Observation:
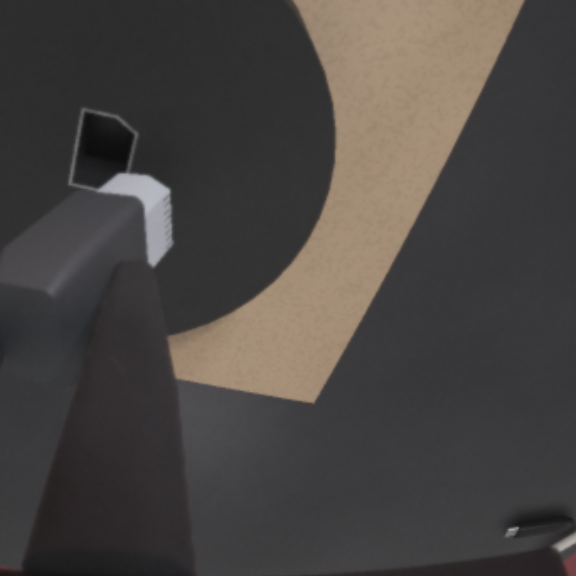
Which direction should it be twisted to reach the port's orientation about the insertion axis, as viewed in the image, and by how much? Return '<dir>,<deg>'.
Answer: clockwise,17

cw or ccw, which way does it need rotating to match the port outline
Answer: cw

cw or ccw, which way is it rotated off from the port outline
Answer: ccw

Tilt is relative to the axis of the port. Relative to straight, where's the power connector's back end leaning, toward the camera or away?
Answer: It's leaning toward the camera.

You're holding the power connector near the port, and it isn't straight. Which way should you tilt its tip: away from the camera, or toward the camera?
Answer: toward

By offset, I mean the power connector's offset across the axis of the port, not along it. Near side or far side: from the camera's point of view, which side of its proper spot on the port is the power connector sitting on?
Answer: Far side

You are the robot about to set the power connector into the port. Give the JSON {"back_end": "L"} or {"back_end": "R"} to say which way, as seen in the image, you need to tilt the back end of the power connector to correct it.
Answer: {"back_end": "R"}

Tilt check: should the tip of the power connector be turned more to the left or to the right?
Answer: left

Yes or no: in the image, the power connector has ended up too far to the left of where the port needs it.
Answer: No

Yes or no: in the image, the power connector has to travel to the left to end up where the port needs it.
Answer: Yes
